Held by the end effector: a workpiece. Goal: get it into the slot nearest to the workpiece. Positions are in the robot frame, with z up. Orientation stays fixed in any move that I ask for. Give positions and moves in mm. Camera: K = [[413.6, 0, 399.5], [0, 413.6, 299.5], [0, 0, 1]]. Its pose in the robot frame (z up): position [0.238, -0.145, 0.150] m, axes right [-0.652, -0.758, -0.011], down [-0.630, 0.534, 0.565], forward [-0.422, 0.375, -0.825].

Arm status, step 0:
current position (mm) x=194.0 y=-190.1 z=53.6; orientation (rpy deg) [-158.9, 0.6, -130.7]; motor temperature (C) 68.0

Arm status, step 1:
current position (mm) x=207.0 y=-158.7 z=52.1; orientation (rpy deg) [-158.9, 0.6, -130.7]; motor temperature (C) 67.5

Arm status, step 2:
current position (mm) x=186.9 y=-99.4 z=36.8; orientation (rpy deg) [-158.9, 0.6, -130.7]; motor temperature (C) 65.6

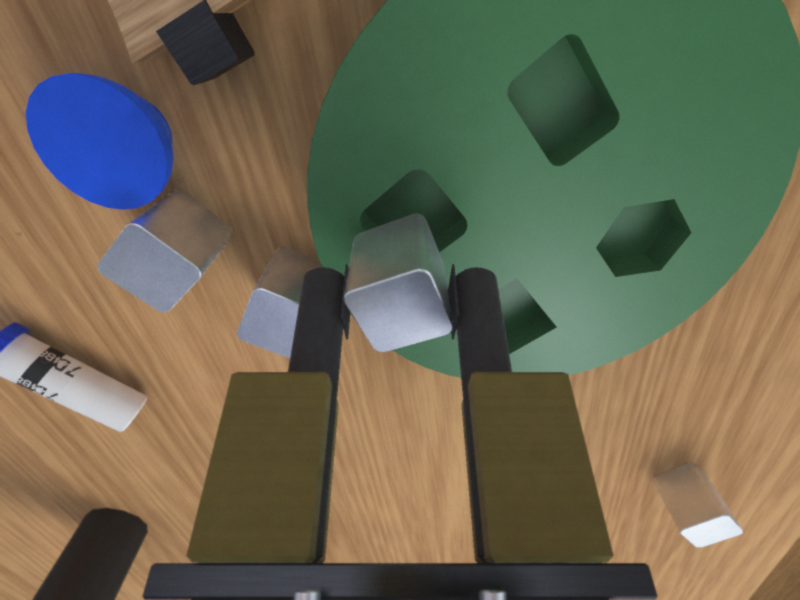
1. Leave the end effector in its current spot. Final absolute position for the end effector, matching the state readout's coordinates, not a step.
x=186.9 y=-99.4 z=36.8
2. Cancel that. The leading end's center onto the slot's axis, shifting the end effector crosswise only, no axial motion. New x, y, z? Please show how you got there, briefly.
Now at x=186.9 y=-99.4 z=36.8
Move by x=4.3 y=-10.0 z=0.0
x: 186.9 + 4.3 = 191.2
y: -99.4 - 10.0 = -109.4
z: 36.8 + 0.0 = 36.8
So: x=191.2 y=-109.4 z=36.8
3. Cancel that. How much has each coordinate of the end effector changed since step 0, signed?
x=-7.1 y=90.7 z=-16.8
